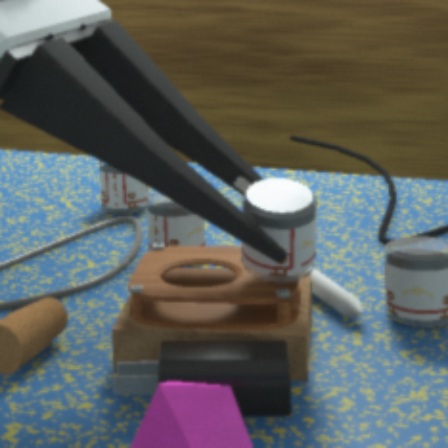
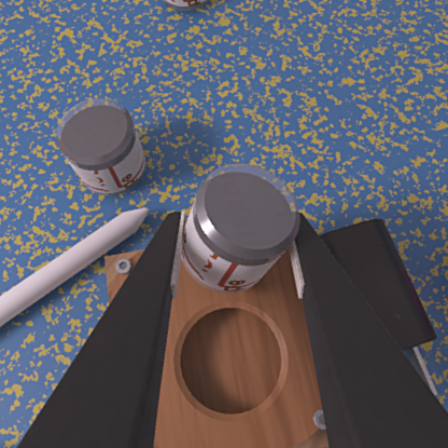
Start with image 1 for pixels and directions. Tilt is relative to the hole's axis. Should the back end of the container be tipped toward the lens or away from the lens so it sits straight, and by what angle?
Away from the lens, 15°
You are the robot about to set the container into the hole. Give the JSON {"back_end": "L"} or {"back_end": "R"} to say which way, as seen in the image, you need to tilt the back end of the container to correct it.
{"back_end": "L"}
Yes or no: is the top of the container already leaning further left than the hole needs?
no
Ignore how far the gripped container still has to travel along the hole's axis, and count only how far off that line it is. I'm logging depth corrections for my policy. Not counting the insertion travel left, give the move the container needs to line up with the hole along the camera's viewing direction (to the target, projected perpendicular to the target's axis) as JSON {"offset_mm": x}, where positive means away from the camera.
{"offset_mm": 7.2}
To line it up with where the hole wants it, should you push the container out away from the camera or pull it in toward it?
Push out
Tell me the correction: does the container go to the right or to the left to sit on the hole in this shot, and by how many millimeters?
To the left, 32.5 millimeters
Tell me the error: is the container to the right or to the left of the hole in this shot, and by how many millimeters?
To the right, 32.5 millimeters
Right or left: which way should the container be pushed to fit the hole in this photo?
It should be pushed to the left.
